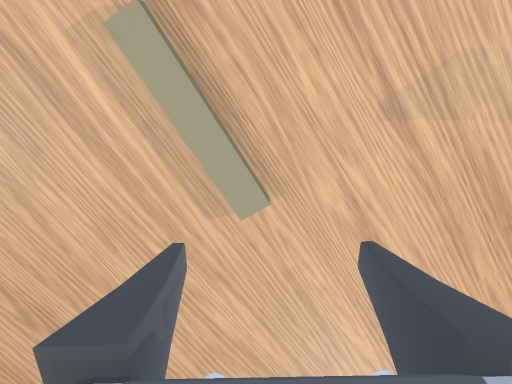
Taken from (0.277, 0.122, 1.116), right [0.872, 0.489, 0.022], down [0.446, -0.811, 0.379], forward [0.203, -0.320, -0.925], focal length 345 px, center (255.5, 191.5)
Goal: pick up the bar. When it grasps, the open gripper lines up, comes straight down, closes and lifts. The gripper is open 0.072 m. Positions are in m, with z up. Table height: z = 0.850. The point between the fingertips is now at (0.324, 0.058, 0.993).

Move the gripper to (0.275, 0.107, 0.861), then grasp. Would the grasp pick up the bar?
No.

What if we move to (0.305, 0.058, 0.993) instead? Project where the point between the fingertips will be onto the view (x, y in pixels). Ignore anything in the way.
(232, 235)

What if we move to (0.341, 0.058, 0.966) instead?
(298, 238)

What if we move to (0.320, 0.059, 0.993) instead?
(264, 250)

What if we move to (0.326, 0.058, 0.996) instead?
(277, 261)

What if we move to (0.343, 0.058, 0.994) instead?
(311, 275)

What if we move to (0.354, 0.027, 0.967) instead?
(289, 296)
